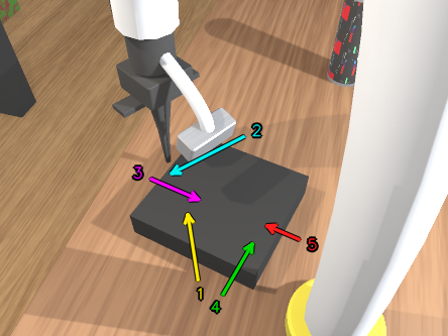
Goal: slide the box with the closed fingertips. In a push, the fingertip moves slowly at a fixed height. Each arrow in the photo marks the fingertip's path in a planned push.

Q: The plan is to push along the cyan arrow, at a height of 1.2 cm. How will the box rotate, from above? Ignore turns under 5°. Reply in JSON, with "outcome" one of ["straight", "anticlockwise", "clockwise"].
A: {"outcome": "anticlockwise"}
